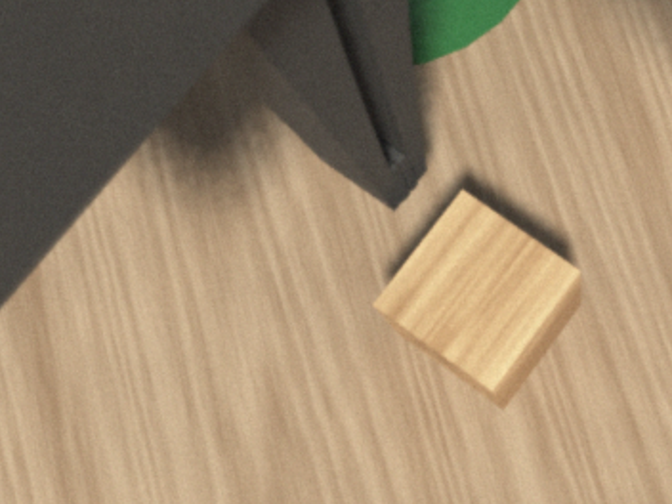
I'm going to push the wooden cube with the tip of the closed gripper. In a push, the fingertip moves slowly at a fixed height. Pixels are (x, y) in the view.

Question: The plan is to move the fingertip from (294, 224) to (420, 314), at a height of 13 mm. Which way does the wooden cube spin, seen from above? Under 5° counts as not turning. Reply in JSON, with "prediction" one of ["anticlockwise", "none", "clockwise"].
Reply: {"prediction": "anticlockwise"}
